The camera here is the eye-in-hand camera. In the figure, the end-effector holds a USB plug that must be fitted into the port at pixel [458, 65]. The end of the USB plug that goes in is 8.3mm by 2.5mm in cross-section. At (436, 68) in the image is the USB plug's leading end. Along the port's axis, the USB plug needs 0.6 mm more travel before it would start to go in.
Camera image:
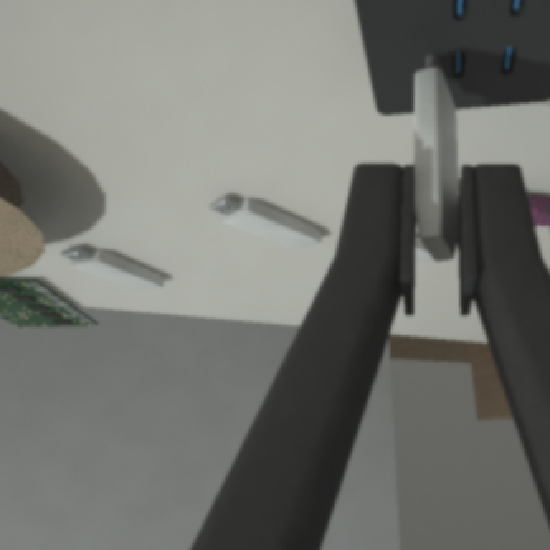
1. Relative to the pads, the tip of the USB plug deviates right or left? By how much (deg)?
0°
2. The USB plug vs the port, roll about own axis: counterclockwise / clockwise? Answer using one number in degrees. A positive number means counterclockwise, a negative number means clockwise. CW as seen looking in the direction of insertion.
+15
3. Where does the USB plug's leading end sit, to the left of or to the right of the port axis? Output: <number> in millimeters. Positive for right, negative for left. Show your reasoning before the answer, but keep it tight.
Tip at (436, 68), port at (458, 65)
Gap along the axis ≈ 0.6 mm
Pushed straight in, it lands at (435, 65)
Its miss has a component of 22.6 px left
Scale that way ≈ 4.6 px/mm
Offset = 22.6 / 4.6 = 4.9 mm
Final answer: -4.9
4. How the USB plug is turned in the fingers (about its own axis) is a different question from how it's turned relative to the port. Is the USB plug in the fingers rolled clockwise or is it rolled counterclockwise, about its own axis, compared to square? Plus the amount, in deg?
17° counterclockwise
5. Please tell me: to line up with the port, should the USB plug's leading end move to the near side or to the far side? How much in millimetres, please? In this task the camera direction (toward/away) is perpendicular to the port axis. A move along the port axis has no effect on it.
0.9 mm to the far side
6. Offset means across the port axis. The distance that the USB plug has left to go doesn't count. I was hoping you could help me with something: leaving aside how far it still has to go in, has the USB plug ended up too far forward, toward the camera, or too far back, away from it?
forward
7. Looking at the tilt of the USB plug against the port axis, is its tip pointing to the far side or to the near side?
Far side
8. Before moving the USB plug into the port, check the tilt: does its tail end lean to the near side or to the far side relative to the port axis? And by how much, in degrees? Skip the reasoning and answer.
7° to the near side
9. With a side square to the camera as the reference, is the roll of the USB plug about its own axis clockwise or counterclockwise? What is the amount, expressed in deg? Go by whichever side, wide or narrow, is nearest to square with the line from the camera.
16° counterclockwise
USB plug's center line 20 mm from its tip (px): (436, 139)
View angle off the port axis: 49°
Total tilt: 8°
